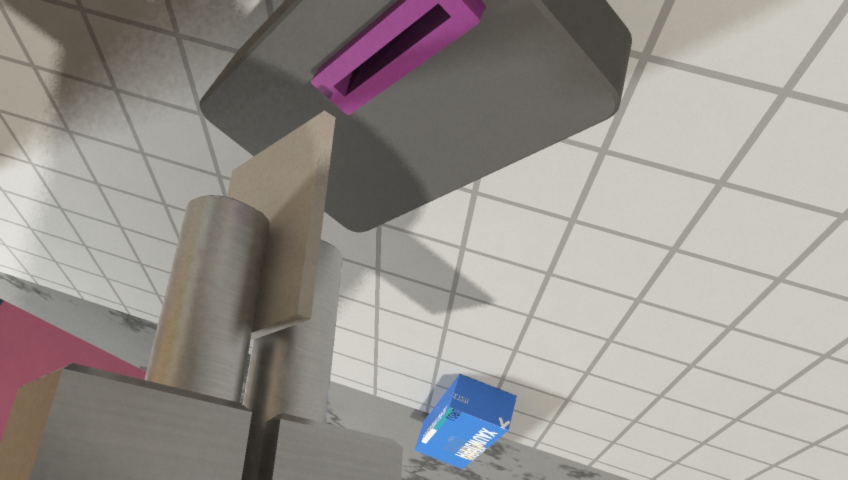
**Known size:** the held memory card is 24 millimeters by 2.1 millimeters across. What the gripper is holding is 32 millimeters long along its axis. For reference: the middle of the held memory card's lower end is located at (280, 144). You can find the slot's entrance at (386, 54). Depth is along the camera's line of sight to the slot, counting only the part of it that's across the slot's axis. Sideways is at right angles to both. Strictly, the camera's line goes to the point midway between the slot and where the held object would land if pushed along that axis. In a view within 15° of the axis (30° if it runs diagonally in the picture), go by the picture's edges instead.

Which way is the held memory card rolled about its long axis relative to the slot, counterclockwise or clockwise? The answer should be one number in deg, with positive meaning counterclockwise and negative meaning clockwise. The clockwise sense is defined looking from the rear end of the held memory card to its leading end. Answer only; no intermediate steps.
-6

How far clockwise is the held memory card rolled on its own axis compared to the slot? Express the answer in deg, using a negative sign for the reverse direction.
+6

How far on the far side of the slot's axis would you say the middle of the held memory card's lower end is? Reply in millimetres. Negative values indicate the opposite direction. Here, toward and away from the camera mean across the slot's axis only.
+21

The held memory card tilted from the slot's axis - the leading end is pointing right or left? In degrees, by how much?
17 degrees left

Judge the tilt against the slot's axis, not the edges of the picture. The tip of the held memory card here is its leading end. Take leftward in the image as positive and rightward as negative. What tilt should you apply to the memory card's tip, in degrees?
-17°
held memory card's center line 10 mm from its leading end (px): (271, 198)
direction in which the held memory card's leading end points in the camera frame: [0.03, -0.88, 0.47]
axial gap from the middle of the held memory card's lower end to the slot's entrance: 8 mm
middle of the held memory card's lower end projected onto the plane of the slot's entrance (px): (301, 111)
